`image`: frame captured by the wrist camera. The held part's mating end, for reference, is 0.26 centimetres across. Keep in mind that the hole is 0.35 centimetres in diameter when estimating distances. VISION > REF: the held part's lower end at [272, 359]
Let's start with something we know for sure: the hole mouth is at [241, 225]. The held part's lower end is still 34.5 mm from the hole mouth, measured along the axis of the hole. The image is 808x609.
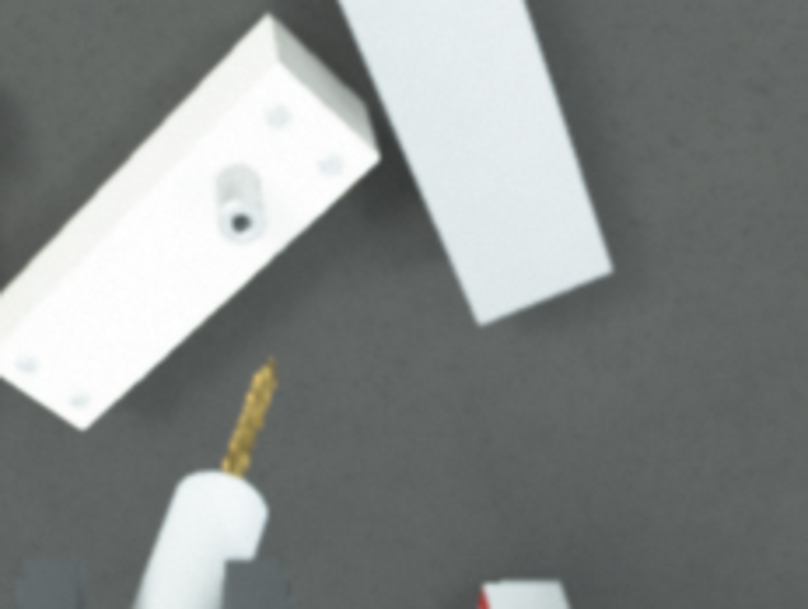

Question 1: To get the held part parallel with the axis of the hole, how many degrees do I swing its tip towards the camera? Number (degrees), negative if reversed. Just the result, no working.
-8
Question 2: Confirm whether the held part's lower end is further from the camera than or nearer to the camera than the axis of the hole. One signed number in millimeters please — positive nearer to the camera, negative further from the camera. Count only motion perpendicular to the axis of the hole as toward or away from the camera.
-0.6
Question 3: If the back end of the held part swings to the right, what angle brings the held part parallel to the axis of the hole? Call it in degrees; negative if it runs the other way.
19
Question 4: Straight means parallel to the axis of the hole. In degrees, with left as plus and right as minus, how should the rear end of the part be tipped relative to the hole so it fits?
-19°
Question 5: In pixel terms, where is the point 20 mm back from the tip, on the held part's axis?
[233, 471]
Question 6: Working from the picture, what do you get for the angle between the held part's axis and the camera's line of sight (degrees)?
47
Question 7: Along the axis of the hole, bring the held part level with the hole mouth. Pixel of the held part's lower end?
[257, 226]
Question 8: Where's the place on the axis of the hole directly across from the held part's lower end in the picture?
[254, 357]
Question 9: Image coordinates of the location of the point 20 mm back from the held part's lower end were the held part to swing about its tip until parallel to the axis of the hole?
[283, 455]
